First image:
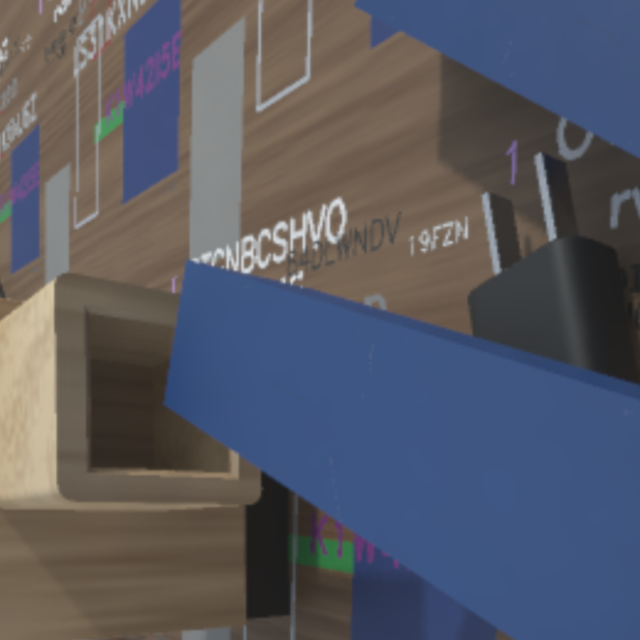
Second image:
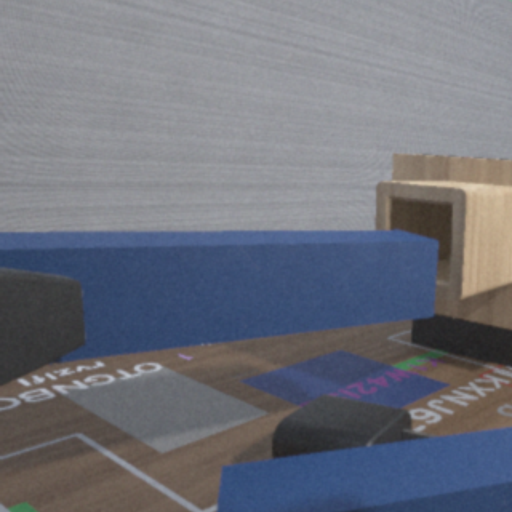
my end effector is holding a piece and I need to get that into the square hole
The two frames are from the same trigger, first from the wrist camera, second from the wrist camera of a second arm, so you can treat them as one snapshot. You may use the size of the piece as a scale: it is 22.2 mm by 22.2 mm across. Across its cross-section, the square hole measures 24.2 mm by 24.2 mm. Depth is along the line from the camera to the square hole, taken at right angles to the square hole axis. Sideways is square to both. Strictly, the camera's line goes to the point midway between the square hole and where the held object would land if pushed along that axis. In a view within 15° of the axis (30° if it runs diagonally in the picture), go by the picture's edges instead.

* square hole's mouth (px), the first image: (166, 397)
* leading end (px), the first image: (240, 345)
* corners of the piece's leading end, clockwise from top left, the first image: (186, 259), (312, 289), (287, 418), (163, 404)
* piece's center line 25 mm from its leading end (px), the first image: (318, 380)
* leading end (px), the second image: (415, 271)
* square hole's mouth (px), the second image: (418, 240)
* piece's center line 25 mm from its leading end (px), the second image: (336, 276)
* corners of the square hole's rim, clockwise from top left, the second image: (389, 198), (451, 205), (447, 282), (387, 271)
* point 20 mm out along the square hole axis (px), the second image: (376, 245)
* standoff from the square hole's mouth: 11.0 mm
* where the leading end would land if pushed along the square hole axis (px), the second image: (436, 267)
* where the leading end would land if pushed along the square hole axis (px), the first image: (209, 356)

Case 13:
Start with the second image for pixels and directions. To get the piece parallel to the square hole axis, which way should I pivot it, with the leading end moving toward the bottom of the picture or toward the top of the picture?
up

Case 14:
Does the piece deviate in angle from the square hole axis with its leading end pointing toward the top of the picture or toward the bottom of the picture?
down

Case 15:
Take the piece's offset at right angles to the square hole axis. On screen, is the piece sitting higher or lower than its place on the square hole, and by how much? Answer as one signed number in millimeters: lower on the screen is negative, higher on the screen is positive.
-9.6 mm

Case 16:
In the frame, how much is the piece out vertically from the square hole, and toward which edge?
9.6 mm, toward the bottom edge

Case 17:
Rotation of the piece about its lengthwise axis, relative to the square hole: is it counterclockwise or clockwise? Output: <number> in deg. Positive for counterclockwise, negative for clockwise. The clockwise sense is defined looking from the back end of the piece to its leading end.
-1

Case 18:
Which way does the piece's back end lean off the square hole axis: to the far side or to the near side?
far side

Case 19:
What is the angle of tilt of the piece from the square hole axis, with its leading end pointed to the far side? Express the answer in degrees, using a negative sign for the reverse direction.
-21

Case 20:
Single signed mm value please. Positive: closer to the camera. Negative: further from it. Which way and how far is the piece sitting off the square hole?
5.4

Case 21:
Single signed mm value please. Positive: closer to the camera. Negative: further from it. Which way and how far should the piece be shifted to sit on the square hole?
-5.4

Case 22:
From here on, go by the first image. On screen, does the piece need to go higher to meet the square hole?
No

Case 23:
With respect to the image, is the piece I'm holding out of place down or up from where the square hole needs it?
up
